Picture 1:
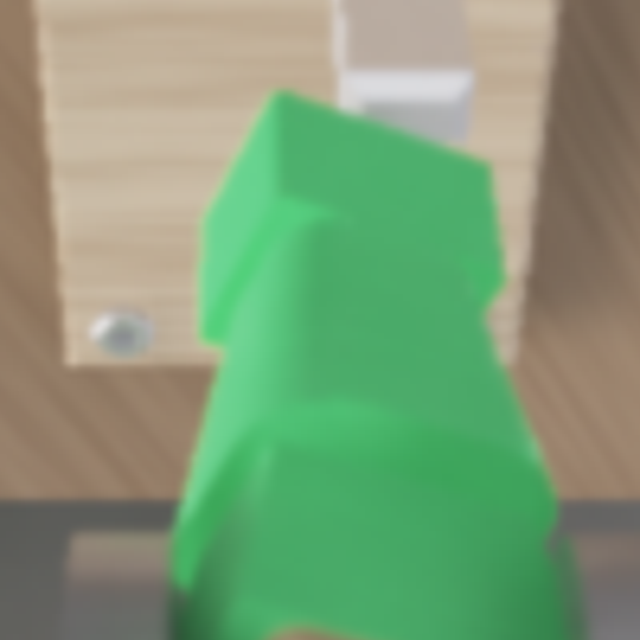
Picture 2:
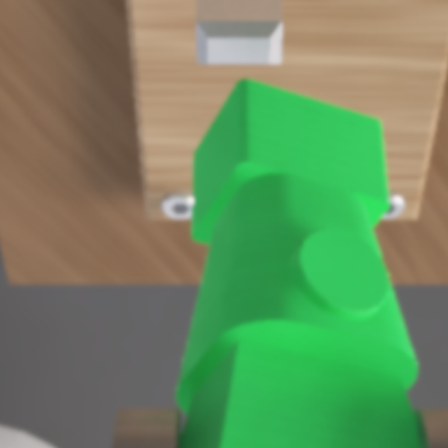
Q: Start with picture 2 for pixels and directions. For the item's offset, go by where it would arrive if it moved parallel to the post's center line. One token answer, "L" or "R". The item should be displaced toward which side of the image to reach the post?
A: L
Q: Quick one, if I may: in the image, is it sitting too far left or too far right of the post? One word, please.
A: right
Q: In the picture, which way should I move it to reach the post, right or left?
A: left
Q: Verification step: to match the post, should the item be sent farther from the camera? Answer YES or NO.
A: NO
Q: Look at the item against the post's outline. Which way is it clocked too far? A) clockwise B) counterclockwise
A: A
